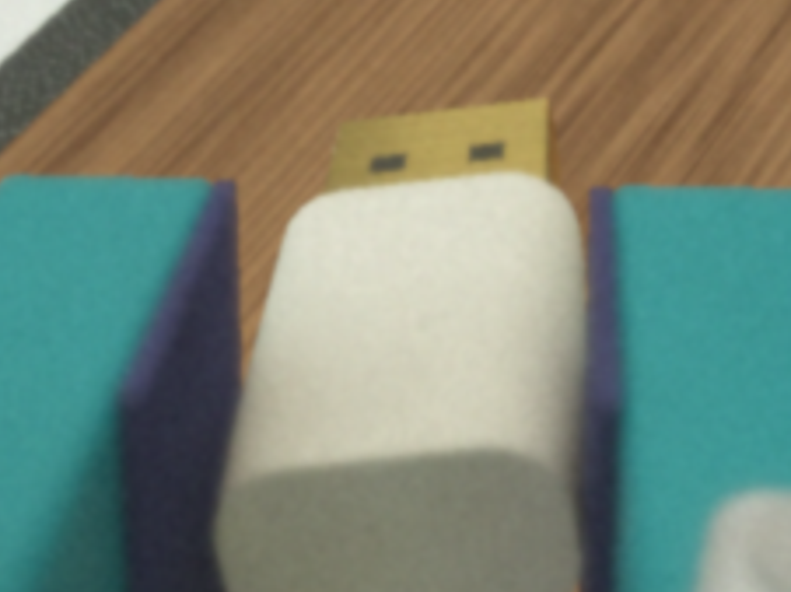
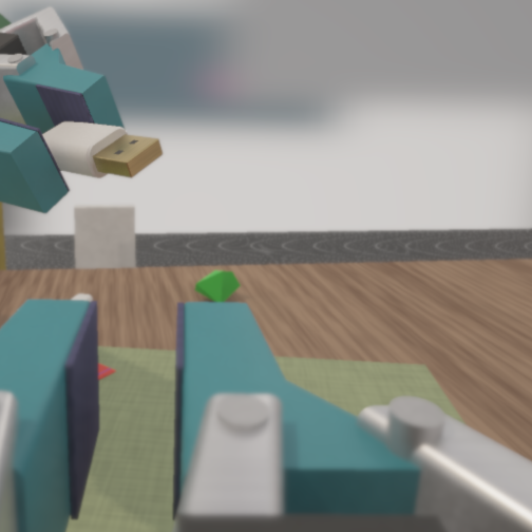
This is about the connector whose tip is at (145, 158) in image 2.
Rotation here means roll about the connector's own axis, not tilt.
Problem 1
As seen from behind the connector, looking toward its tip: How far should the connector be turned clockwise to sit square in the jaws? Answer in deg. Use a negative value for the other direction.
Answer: 9
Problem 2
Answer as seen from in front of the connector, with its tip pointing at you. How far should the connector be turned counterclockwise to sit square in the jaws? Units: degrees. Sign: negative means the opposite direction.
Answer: 9
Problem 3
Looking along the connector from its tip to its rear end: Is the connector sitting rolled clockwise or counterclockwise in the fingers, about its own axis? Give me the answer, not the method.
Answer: clockwise
